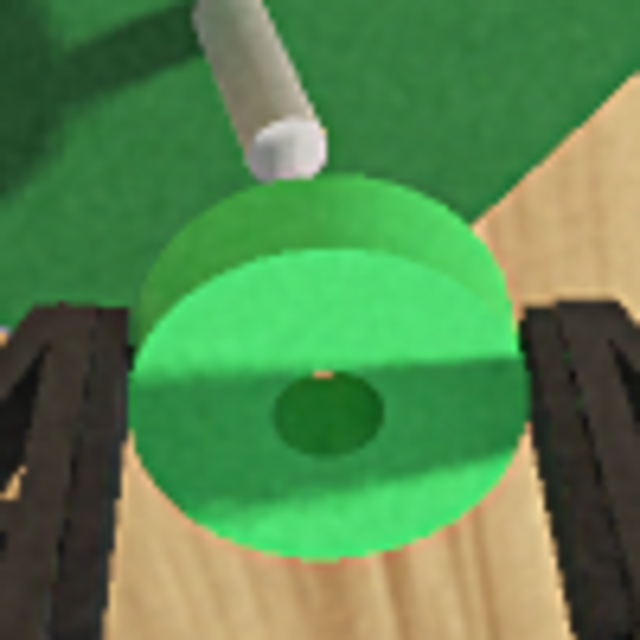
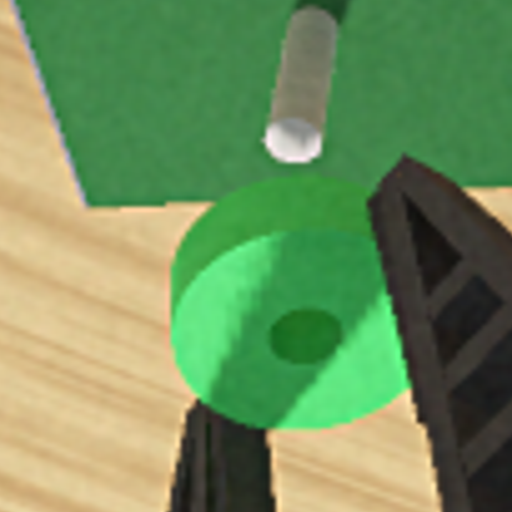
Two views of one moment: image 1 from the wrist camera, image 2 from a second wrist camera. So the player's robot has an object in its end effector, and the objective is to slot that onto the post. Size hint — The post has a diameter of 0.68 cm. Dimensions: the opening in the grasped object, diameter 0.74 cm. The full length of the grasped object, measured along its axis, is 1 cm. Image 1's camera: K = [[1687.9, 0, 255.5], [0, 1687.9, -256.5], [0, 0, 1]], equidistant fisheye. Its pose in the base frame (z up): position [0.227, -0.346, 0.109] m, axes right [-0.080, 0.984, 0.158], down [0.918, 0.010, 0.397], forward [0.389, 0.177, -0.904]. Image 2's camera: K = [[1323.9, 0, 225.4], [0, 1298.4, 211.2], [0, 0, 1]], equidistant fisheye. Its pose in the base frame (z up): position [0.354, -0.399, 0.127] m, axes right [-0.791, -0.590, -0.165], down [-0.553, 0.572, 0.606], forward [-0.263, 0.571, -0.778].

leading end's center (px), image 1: (324, 332)
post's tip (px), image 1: (287, 153)
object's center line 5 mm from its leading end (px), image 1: (326, 373)
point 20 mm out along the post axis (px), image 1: (350, 299)
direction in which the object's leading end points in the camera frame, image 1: [0.01, -0.26, 0.96]
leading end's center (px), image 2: (297, 278)
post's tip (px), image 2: (293, 140)
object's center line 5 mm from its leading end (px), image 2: (301, 308)
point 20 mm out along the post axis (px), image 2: (272, 255)
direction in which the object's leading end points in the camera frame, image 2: [-0.05, -0.57, 0.82]
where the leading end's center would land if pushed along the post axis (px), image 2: (320, 130)
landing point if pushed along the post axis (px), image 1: (248, 142)
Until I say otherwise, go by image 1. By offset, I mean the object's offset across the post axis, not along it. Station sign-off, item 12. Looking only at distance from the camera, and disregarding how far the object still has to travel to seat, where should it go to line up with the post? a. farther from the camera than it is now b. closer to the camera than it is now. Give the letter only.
a
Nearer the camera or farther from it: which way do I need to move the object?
Farther from it.
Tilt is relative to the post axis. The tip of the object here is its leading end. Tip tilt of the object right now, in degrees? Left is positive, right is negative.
-10.6°
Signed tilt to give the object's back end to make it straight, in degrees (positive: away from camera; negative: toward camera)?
+9.0°
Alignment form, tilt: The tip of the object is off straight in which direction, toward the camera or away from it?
The tip is off straight by 9.0° away from the camera.
